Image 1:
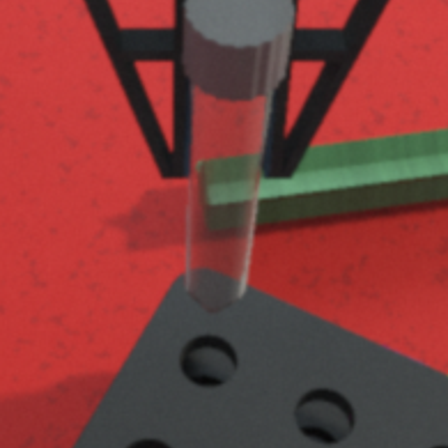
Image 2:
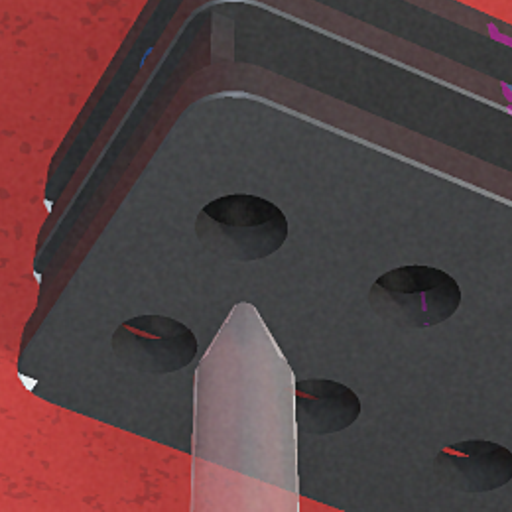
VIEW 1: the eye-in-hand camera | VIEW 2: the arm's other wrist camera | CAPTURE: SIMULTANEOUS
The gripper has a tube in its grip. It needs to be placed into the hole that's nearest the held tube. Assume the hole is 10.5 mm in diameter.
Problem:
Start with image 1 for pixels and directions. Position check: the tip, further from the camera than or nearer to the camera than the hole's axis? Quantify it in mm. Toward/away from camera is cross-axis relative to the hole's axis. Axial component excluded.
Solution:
2.8 mm further
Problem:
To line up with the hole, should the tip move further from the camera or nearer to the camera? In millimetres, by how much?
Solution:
2.8 mm nearer
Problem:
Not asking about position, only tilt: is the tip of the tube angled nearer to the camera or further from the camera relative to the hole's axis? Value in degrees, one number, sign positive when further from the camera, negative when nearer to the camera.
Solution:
0
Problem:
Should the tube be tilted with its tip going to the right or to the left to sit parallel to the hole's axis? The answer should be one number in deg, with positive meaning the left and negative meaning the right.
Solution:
0
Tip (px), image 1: [213, 307]
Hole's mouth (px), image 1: [208, 360]
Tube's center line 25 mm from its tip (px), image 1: [220, 226]
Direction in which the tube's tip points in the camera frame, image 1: [0.00, 0.53, 0.85]
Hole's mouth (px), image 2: [241, 228]
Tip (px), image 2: [244, 310]
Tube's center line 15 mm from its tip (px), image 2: [244, 430]
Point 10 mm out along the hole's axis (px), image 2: [241, 294]
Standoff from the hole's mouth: 14.7 mm
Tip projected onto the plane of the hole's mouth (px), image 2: [243, 210]
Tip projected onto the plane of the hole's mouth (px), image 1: [209, 347]
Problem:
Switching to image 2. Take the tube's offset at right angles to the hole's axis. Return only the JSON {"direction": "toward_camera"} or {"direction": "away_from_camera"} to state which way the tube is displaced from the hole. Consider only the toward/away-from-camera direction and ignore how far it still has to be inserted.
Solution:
{"direction": "toward_camera"}
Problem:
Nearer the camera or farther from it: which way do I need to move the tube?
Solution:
Farther from it.
